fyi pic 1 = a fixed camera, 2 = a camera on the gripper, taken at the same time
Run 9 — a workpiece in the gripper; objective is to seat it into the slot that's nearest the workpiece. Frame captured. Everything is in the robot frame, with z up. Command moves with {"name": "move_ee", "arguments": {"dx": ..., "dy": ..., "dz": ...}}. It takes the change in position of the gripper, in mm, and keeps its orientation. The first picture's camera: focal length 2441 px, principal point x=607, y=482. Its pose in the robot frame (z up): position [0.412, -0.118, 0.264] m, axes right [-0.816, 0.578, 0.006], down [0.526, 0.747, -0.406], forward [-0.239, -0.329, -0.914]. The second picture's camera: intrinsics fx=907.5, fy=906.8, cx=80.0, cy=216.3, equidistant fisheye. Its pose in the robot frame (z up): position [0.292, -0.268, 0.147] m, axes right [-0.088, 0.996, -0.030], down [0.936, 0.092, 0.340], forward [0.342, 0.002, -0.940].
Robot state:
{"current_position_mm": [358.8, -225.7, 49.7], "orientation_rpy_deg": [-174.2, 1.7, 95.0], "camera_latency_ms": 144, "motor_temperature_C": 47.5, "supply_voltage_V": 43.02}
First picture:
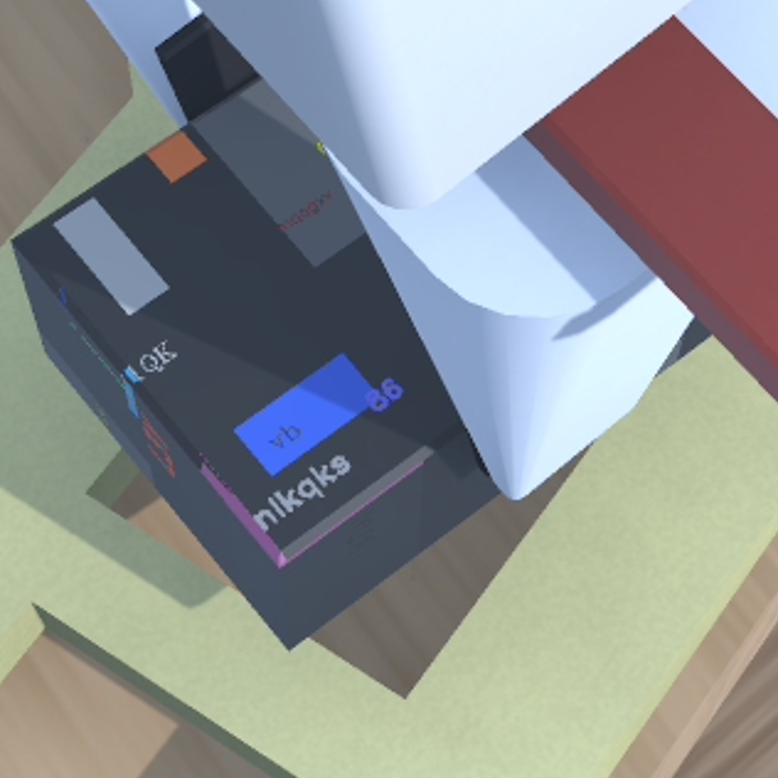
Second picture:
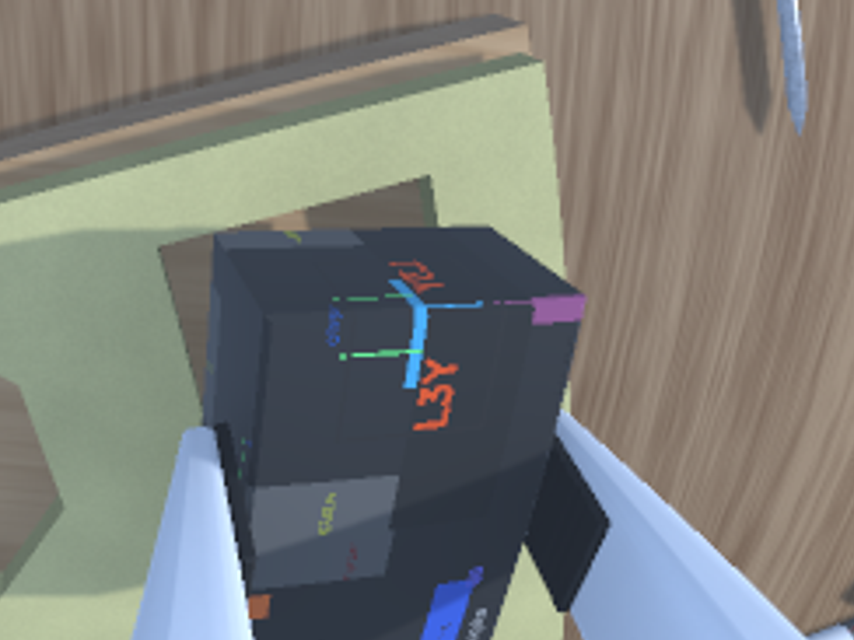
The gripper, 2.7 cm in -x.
{"name": "move_ee", "arguments": {"dx": -27.0, "dy": 0.0, "dz": 0.0}}

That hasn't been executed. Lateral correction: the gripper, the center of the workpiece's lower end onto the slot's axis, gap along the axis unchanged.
{"name": "move_ee", "arguments": {"dx": -0.5, "dy": 1.1, "dz": 0.0}}
